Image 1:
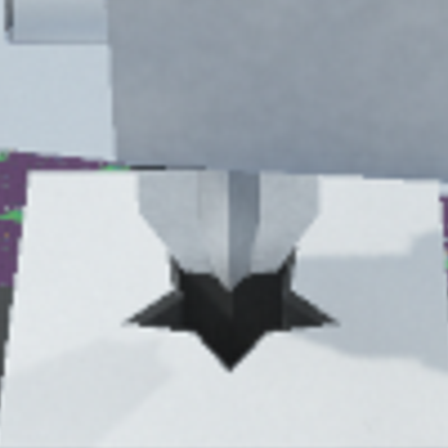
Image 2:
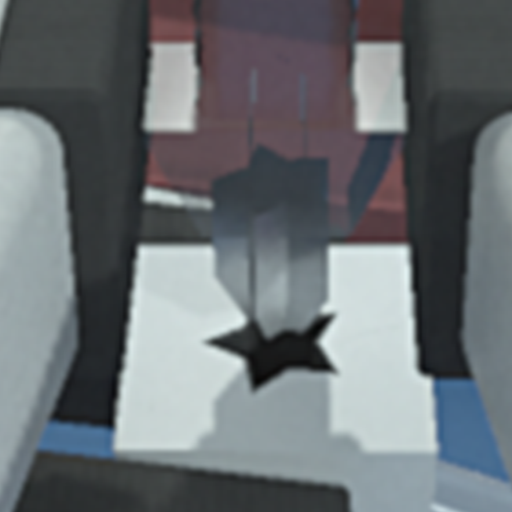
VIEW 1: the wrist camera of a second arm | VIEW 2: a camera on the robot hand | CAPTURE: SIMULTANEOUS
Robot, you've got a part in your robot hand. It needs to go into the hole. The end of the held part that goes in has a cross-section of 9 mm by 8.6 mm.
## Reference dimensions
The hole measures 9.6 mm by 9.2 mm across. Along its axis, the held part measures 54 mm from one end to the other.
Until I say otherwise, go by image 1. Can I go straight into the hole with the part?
Yes. It's lined up and straight, so slide it straight in.
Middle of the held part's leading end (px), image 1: [230, 261]
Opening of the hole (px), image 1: [231, 301]
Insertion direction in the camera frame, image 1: [0.00, 0.72, 0.69]
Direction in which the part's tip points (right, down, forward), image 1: [0.00, 0.72, 0.69]
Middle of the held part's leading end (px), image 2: [277, 317]
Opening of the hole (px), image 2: [277, 342]
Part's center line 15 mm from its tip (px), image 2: [276, 161]
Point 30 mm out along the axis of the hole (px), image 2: [275, 17]
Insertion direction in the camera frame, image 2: [0.00, 0.83, 0.55]
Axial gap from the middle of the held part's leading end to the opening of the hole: 0.0026 m
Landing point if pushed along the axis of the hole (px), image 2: [277, 342]
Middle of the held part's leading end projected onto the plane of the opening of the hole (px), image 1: [231, 301]
